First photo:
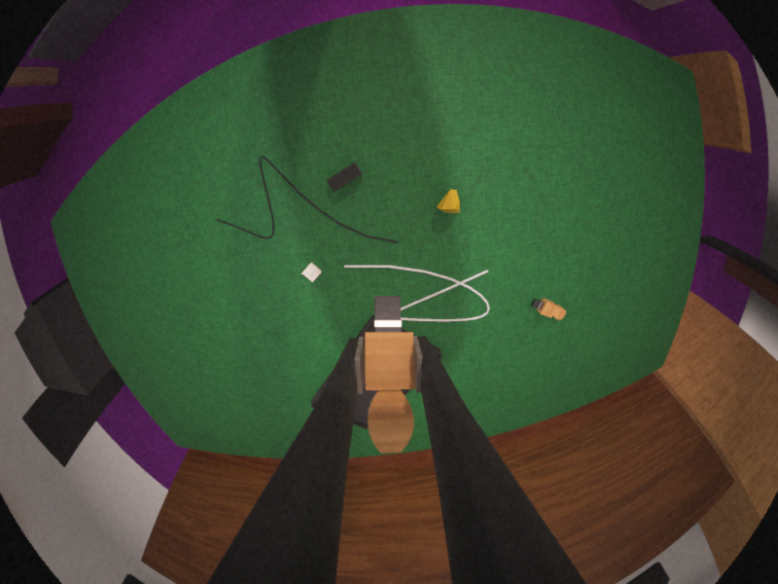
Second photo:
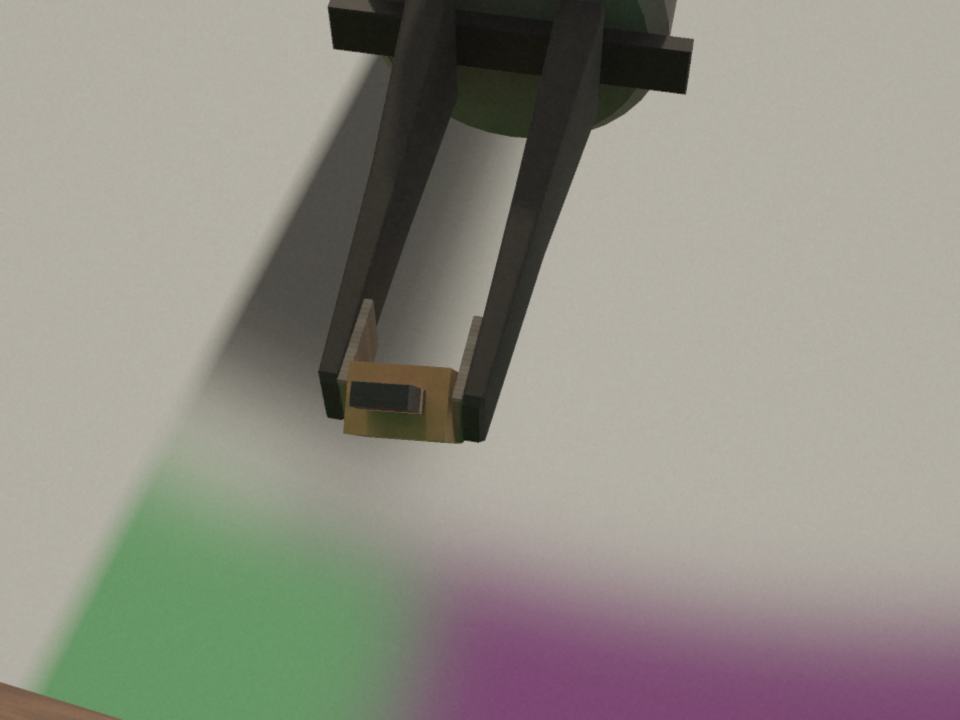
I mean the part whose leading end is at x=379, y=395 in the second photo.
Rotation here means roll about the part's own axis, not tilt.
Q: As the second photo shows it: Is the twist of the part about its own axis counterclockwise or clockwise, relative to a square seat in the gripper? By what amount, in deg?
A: Counterclockwise, 5.1°
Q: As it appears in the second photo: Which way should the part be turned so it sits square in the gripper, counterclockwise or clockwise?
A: Clockwise
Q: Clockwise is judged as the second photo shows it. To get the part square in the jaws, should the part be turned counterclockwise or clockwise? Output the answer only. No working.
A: Clockwise
